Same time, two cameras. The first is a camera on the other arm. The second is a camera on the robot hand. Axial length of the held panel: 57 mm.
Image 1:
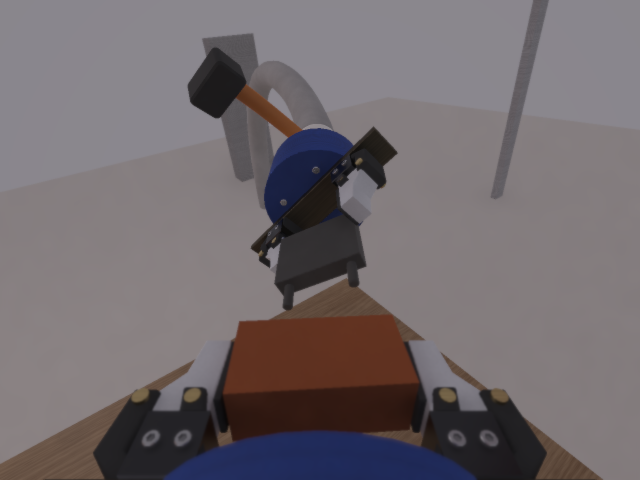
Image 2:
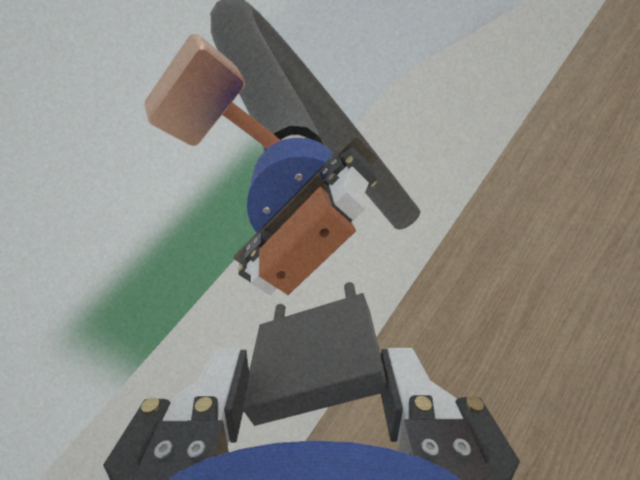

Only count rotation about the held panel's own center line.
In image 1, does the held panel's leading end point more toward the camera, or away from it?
toward
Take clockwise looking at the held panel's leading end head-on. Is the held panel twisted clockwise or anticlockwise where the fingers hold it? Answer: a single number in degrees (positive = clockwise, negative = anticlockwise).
20.8
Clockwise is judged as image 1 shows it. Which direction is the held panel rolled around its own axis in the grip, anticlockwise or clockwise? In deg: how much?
20.8 degrees clockwise
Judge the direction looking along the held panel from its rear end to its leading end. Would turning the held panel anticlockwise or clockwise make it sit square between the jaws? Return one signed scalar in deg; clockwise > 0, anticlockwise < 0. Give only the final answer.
20.8
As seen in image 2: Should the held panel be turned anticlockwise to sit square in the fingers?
no
